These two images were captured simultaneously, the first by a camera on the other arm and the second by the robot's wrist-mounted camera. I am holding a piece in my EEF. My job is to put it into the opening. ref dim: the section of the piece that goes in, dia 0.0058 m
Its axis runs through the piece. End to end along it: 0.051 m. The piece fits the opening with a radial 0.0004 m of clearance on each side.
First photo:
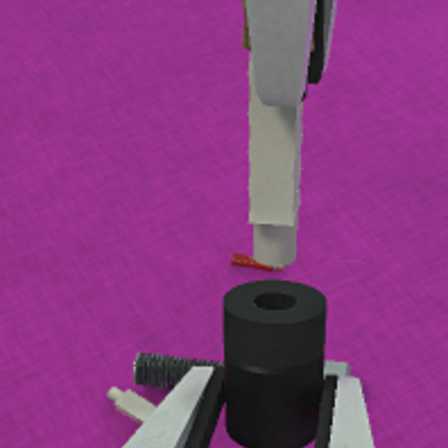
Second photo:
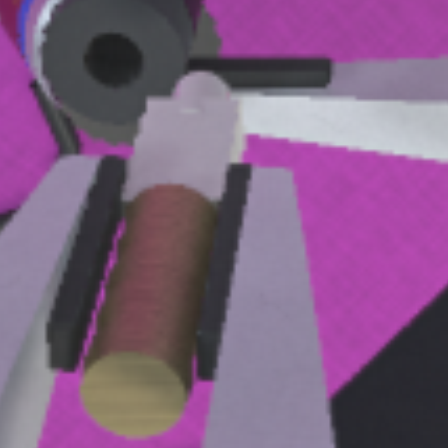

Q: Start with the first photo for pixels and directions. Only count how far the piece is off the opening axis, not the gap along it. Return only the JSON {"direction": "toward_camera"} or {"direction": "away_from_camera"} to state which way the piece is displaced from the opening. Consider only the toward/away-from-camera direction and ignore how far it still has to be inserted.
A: {"direction": "toward_camera"}
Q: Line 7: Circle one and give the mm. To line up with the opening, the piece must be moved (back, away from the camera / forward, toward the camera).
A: Back, away from the camera, 11 mm
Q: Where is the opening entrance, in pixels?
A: (275, 300)
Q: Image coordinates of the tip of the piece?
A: (274, 258)
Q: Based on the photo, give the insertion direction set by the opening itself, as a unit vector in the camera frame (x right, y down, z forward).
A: [-0.05, 0.86, 0.51]
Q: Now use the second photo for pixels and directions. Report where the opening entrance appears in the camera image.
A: (113, 61)
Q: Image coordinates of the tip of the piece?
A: (202, 95)
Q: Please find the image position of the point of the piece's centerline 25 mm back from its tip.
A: (174, 216)
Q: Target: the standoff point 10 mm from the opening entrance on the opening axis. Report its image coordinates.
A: (99, 100)
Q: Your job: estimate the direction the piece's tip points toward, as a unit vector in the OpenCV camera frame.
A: [0.06, -0.50, 0.86]
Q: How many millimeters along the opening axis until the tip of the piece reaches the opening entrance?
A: 12 mm
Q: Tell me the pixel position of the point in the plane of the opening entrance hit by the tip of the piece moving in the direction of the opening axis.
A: (213, 49)
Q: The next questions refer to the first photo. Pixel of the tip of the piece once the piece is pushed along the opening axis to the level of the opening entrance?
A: (273, 334)
